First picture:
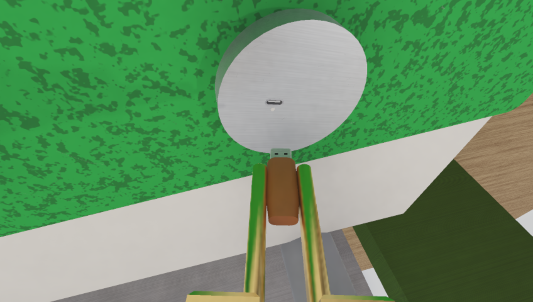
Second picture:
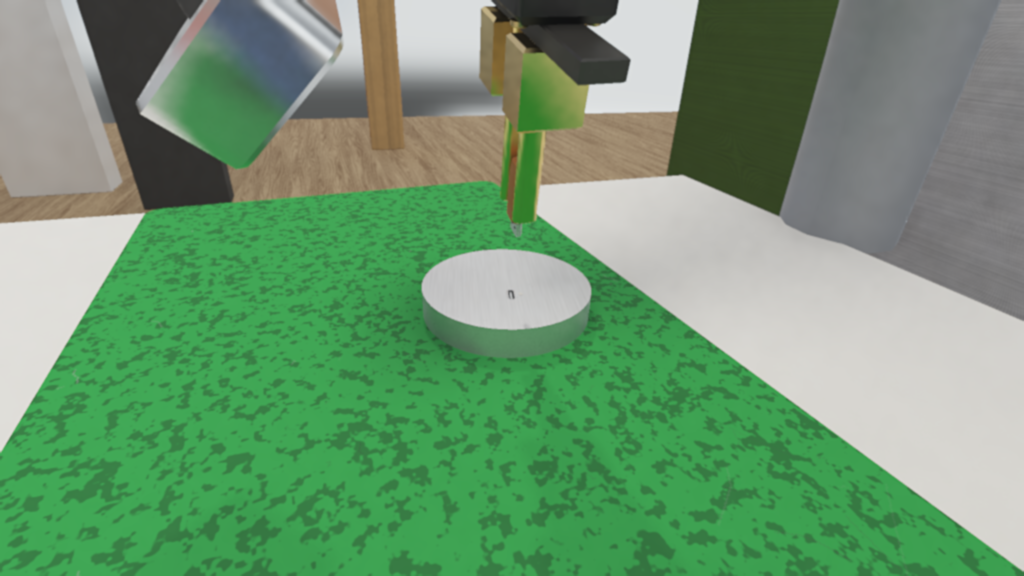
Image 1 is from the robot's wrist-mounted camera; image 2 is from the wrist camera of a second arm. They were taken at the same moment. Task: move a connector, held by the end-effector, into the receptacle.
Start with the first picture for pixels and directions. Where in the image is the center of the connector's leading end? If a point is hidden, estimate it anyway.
(280, 150)
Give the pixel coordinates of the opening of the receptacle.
(274, 102)
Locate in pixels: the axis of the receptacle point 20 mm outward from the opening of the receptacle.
(286, 128)
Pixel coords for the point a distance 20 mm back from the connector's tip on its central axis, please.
(282, 191)
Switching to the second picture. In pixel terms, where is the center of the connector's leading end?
(515, 231)
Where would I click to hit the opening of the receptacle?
(511, 294)
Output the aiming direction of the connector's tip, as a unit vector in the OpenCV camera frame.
[-0.07, 0.73, 0.68]
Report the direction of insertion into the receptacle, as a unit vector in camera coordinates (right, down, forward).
[-0.04, 0.88, 0.46]
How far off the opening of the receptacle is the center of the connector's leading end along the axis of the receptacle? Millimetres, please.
33.0 mm
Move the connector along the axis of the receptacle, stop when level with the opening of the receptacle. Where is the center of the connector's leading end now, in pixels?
(512, 301)
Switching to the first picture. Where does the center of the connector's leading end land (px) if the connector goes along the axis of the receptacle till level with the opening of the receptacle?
(262, 101)
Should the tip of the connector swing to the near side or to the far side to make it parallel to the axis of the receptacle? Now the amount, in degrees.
8° to the near side
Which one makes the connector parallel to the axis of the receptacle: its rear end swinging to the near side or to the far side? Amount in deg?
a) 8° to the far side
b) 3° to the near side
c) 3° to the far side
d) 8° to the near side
a
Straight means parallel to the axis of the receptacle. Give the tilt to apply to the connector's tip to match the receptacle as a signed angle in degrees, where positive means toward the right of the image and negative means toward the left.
-13°
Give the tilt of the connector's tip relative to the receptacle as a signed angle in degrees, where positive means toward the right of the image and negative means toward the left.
+13°
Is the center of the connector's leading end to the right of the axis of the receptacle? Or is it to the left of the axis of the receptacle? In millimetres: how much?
5.6 mm left
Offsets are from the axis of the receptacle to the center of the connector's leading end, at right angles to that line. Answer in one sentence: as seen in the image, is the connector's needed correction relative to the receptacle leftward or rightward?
Its needed correction is rightward.
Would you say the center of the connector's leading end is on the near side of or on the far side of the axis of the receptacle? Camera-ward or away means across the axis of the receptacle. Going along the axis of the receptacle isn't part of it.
Near side
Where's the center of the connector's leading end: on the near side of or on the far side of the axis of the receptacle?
Near side
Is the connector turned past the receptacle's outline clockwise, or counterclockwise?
counterclockwise
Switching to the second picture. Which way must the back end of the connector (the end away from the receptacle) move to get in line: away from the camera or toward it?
Away from the camera
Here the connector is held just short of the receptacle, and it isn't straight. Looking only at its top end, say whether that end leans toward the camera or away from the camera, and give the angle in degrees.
Toward the camera, 15°
